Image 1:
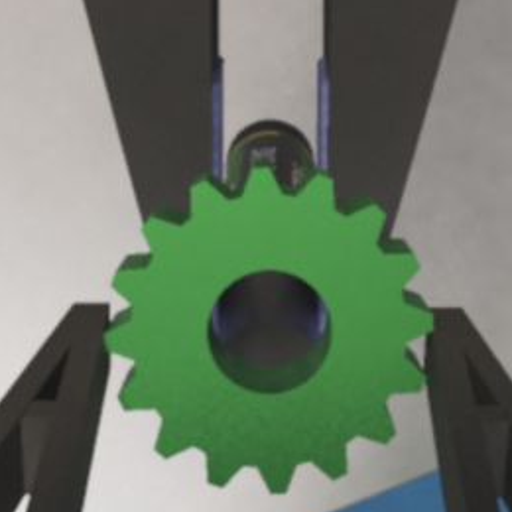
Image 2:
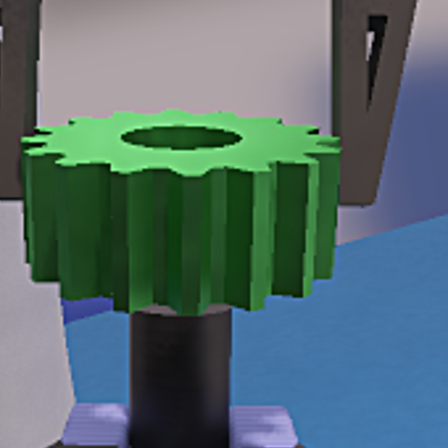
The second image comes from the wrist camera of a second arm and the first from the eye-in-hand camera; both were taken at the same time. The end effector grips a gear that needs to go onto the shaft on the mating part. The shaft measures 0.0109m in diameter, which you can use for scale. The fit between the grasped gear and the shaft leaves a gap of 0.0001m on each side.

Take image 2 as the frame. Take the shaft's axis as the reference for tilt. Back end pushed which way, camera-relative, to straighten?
Away from the camera.

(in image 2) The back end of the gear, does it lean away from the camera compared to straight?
No

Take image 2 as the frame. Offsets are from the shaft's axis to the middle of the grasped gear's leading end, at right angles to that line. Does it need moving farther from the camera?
Yes.

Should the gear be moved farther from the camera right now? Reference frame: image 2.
Yes
